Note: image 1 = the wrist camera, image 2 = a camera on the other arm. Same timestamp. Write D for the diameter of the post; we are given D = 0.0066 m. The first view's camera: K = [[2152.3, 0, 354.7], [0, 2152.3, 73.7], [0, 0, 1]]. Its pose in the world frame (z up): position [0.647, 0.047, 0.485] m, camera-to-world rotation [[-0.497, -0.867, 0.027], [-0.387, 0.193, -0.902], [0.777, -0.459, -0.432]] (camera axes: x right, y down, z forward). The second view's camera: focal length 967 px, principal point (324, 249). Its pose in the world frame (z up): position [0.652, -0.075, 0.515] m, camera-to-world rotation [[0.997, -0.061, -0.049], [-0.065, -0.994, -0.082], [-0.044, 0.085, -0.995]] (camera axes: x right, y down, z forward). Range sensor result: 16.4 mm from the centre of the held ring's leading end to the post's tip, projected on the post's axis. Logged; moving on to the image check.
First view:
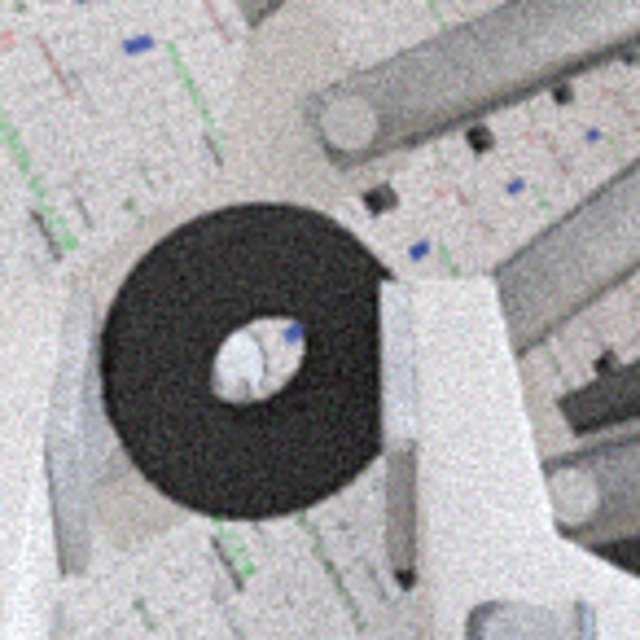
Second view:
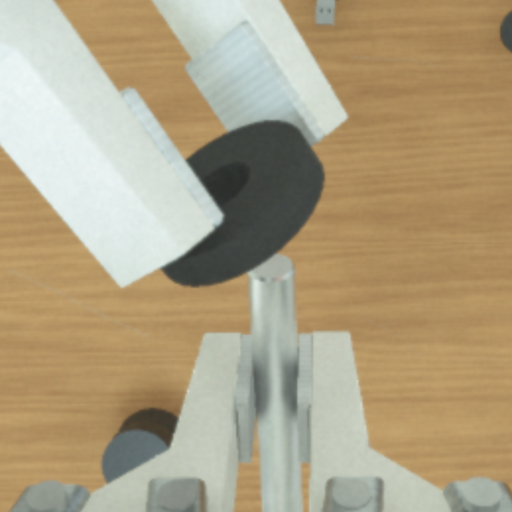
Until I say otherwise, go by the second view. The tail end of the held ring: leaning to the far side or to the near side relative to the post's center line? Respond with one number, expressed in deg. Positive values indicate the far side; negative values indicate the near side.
-4
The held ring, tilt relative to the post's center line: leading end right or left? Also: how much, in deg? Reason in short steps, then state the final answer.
Leading end at (242, 215)
10 mm back along its center line: (192, 151)
If it were straight, that would be at (236, 135)
The difference has a component of 45.3 px left
At about 9.46 px/mm, that's 45.3 / 9.46 = 4.8 mm
Its tail end leans asin(4.8 / 10) = 29° that way, so its leading end points right
=> right, 29°
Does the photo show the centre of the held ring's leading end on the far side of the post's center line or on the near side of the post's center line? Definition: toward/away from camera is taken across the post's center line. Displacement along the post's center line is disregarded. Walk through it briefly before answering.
Leading end at (242, 215), post at (271, 265)
Gap along the axis ≈ 16.4 mm
Pushed straight on, it lands at (249, 330)
Its miss has a component of 63.9 px to the near side
Scale that way ≈ 4.65 px/mm
Offset = 63.9 / 4.65 = 13.7 mm
=> near side
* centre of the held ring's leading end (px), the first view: (249, 348)
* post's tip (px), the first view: (87, 416)
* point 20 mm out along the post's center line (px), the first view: (50, 430)
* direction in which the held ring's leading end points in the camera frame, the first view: [-0.33, -0.25, 0.91]
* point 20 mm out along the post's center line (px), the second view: (264, 130)
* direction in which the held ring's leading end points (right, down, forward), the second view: [0.48, 0.67, 0.57]
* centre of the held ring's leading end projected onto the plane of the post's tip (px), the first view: (259, 345)
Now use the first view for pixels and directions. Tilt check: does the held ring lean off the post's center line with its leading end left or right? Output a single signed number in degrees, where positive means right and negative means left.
-19
